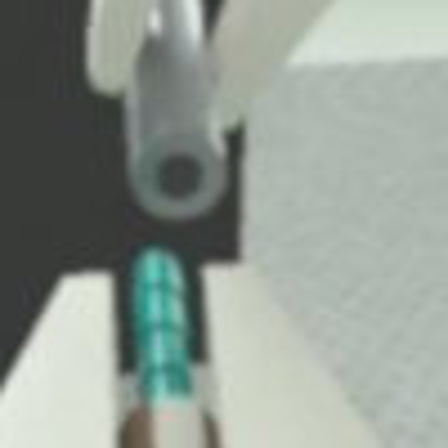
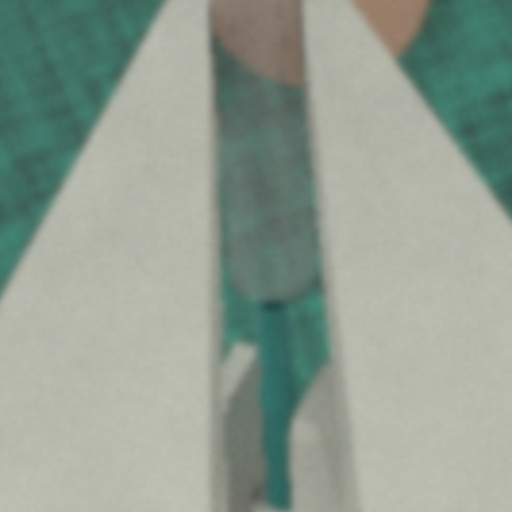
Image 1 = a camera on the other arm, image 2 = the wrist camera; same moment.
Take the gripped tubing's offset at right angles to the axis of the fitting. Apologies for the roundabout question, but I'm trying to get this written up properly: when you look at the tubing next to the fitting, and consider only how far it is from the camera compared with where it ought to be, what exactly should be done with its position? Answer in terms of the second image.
Move it farther from the camera
